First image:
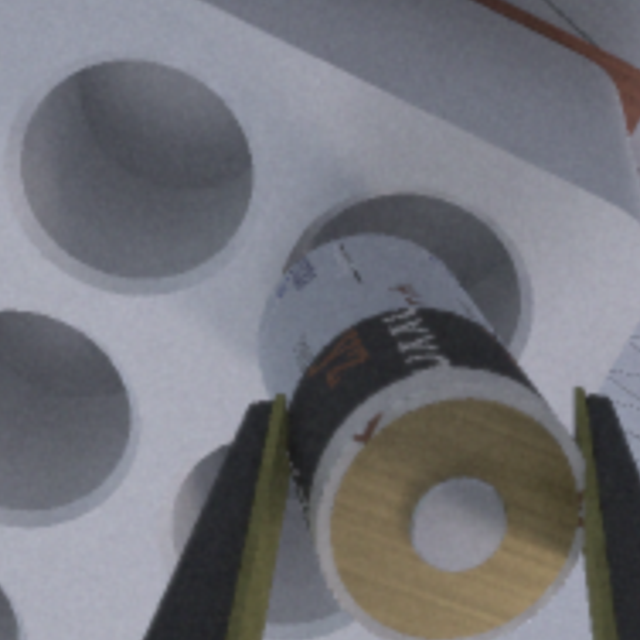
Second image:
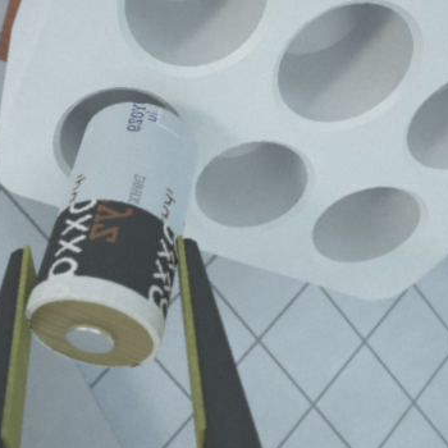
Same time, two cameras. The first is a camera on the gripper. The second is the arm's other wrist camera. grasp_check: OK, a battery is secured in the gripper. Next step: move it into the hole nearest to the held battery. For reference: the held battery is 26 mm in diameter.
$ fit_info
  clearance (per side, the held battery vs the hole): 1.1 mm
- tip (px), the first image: (364, 338)
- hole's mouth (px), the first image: (406, 306)
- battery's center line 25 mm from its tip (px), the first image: (404, 417)
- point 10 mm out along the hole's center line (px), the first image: (401, 343)
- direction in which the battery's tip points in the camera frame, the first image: [-0.23, -0.17, 0.96]
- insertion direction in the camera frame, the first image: [0.01, -0.29, 0.96]
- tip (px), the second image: (141, 146)
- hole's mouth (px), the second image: (119, 145)
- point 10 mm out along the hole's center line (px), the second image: (121, 173)
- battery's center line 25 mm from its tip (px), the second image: (118, 231)
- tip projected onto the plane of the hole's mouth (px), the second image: (140, 136)
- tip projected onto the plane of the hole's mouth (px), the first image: (366, 323)

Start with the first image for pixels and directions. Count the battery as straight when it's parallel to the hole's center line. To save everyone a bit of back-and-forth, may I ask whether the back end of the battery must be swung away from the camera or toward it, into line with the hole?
Away

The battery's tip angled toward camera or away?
away

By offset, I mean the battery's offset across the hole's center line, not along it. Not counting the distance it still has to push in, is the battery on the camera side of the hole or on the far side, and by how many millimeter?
On the far side, 3.0 mm.

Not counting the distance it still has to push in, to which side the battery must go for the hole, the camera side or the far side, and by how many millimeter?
To the camera side, 3.0 mm.

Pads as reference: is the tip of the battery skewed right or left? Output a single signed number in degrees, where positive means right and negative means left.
-13

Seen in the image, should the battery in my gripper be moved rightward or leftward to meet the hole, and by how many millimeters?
Rightward, 4.5 mm

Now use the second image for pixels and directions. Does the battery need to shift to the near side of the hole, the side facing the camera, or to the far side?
far

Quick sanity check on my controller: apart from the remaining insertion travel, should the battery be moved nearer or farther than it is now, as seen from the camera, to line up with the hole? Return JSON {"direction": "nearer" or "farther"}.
{"direction": "farther"}
